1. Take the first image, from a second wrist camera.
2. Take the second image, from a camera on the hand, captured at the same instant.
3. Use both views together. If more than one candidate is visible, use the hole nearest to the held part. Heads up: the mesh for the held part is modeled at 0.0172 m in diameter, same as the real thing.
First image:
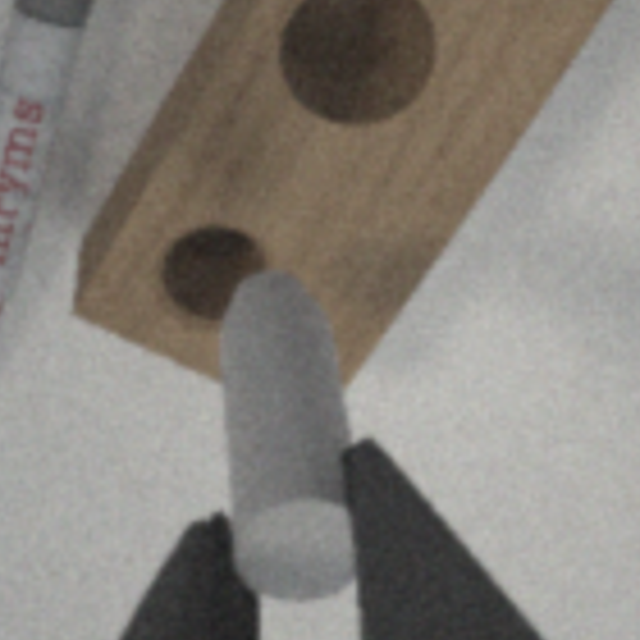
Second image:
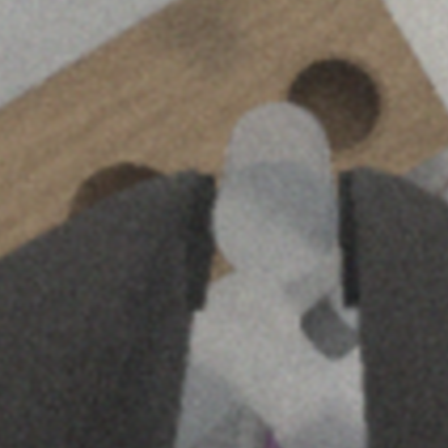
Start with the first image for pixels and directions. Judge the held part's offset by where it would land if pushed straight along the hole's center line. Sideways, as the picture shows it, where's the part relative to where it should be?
Too far right
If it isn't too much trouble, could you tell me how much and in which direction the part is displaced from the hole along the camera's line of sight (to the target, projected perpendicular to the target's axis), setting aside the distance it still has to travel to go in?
6 mm toward the camera
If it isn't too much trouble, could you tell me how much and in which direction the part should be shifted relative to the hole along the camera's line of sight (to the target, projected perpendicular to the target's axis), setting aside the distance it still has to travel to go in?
6 mm away from the camera
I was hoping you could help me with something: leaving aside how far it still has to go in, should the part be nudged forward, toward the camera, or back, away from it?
back
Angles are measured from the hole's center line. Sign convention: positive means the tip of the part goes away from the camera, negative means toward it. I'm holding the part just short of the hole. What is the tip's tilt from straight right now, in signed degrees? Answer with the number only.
-3
